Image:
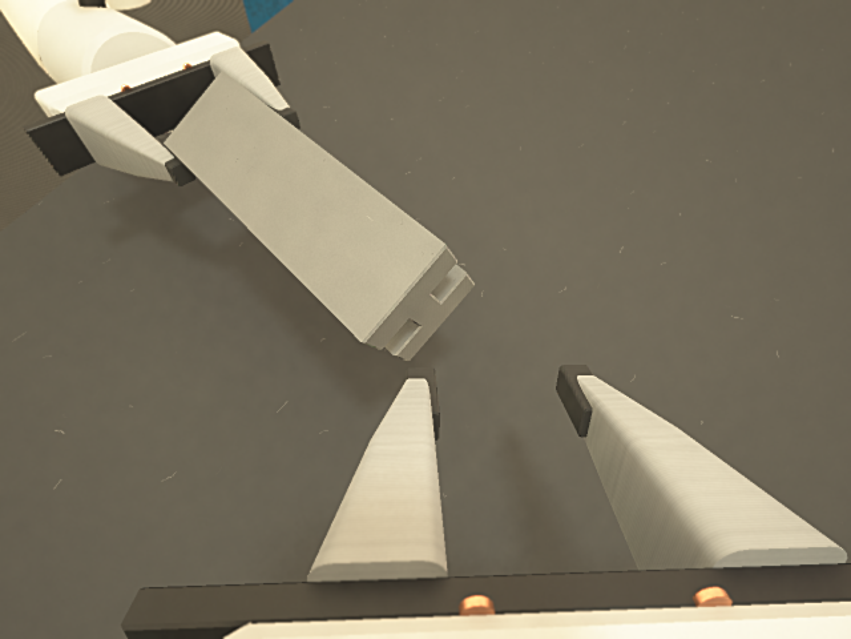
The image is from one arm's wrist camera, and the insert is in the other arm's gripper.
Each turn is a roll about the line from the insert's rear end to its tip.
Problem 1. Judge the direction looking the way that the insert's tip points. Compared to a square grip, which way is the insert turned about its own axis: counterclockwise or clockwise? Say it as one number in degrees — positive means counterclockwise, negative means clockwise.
-30
